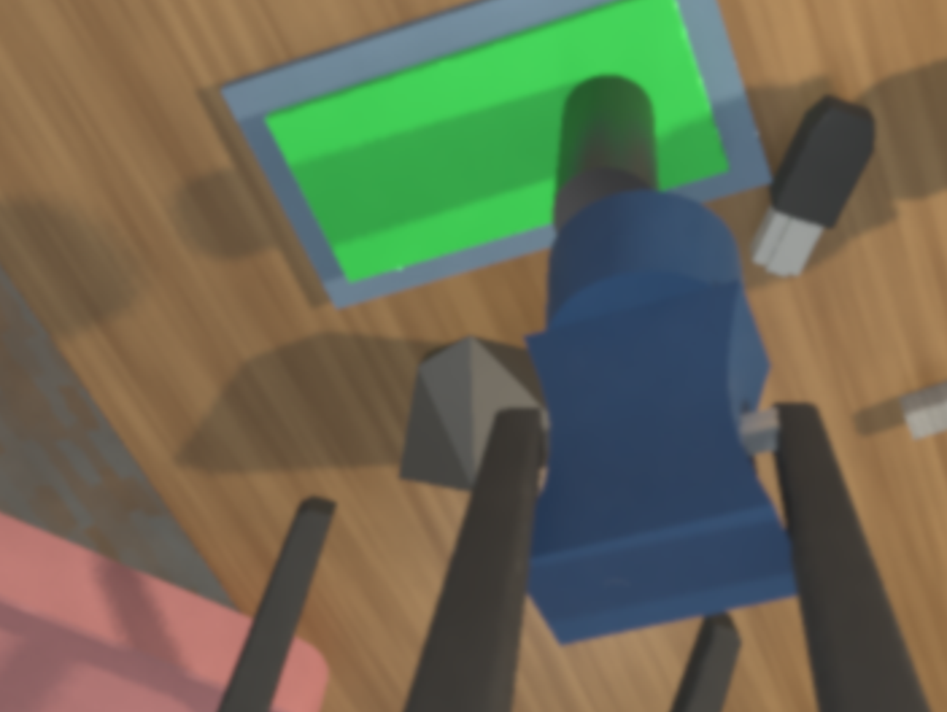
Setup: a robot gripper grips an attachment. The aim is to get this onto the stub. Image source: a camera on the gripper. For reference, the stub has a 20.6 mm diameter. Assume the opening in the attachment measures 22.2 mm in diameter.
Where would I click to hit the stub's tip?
(606,216)

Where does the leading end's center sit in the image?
(643,266)

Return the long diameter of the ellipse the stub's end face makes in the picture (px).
109 px

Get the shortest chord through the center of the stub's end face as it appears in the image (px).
95 px

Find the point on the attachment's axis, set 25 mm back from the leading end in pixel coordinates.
(649,371)

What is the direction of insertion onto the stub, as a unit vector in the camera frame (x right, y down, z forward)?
[0.01, -0.48, 0.88]

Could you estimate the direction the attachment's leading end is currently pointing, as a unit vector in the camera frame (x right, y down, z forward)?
[-0.01, -0.60, 0.80]

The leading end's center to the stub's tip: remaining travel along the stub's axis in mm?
24.4 mm

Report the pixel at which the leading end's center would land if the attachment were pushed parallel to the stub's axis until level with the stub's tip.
(641,199)

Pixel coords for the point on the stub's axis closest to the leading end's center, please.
(604,285)

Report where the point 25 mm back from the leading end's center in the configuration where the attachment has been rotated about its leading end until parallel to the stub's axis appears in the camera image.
(646,352)

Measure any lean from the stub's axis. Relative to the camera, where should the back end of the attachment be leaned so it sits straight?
Toward the camera

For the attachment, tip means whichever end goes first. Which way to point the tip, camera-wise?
Away from the camera.

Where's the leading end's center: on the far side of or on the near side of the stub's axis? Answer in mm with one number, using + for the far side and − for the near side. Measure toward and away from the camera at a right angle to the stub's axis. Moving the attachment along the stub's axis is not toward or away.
-3.6

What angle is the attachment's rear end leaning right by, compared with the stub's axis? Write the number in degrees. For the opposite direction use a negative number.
1
